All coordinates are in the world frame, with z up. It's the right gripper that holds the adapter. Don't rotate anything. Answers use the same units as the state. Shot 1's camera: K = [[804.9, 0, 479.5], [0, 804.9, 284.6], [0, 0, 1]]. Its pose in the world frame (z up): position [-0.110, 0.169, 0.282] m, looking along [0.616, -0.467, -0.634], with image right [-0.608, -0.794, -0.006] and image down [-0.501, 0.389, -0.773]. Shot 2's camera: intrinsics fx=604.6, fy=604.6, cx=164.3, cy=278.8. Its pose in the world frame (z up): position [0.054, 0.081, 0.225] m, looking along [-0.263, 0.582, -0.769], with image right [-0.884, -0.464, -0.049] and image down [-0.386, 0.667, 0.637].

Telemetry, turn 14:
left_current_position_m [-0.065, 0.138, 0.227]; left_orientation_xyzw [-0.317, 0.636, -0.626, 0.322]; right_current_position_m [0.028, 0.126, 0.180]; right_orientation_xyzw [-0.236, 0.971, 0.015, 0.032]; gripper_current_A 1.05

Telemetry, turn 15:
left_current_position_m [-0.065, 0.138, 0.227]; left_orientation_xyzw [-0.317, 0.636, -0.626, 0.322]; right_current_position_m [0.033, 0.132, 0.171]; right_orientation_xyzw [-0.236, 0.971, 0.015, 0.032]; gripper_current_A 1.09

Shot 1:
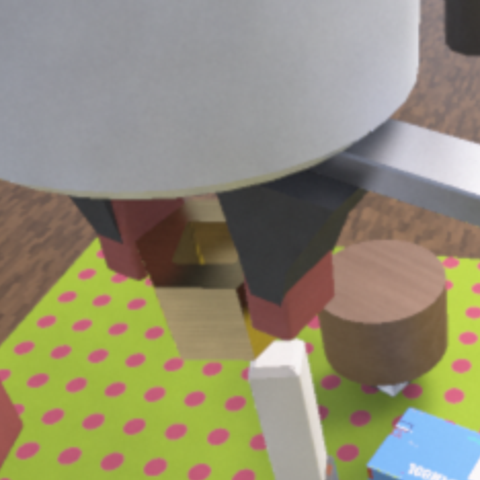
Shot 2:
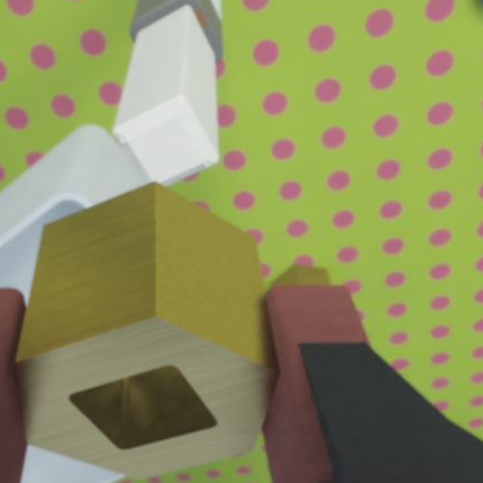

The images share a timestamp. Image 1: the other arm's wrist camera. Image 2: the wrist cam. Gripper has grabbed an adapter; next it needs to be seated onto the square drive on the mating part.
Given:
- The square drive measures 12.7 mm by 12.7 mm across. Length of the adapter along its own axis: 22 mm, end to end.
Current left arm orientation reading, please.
[-0.317, 0.636, -0.626, 0.322]
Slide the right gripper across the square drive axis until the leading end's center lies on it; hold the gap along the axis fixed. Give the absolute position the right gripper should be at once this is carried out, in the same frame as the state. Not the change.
[0.035, 0.124, 0.171]
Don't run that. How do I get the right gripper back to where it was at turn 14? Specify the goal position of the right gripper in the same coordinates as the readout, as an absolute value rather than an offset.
[0.028, 0.126, 0.180]
